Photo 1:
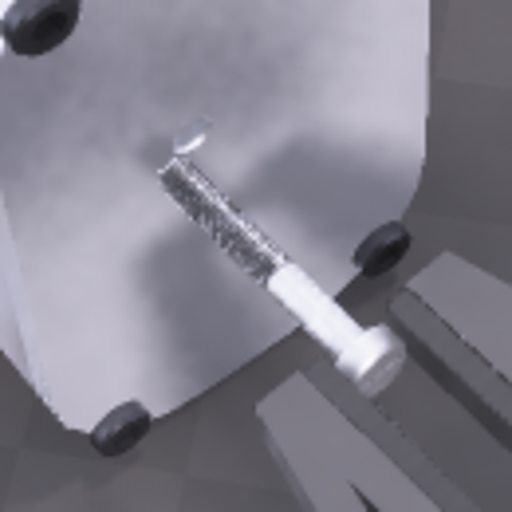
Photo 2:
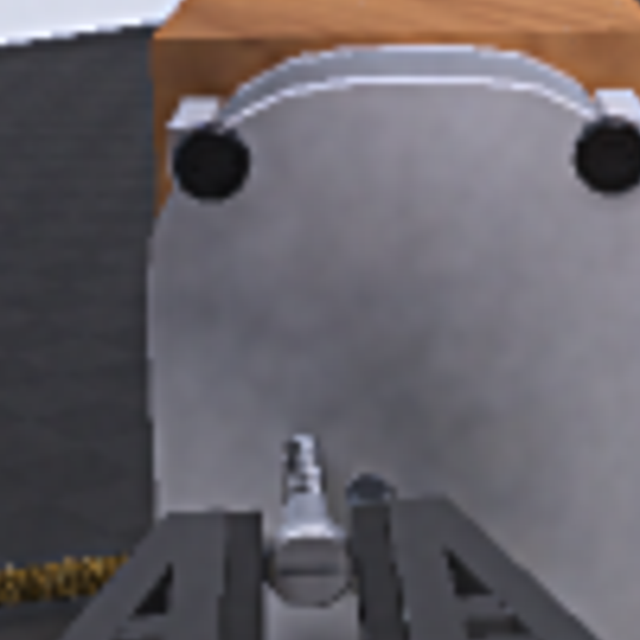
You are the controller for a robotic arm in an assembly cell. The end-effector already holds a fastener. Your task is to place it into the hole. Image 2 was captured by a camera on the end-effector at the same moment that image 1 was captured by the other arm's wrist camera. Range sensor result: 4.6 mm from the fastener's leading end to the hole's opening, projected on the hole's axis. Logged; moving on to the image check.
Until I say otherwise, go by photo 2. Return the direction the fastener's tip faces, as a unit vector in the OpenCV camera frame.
[0.00, -0.19, 0.98]

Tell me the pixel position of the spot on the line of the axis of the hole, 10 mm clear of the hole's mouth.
(368, 547)

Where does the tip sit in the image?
(303, 452)

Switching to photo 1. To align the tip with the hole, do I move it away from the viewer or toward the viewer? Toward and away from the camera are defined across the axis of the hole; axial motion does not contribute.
Away

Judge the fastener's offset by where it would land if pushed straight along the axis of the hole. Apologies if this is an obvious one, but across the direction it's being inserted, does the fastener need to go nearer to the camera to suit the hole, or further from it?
further

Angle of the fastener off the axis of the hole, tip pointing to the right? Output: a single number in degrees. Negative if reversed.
-4

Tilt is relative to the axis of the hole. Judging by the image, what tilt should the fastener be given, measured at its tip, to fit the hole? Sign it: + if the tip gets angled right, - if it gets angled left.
4°

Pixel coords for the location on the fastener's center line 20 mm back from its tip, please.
(348, 343)

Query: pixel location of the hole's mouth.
(192, 134)

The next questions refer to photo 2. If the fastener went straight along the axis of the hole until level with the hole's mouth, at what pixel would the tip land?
(305, 430)

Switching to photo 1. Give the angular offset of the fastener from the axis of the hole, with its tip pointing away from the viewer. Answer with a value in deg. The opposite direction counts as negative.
1

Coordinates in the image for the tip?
(171, 171)

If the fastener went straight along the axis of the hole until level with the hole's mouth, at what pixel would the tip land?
(136, 130)

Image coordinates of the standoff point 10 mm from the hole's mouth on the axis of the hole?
(269, 221)

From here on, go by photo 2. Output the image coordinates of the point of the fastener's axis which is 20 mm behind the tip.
(308, 551)

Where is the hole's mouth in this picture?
(369, 495)

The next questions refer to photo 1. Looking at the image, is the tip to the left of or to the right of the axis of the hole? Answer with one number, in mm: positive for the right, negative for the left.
-3.0
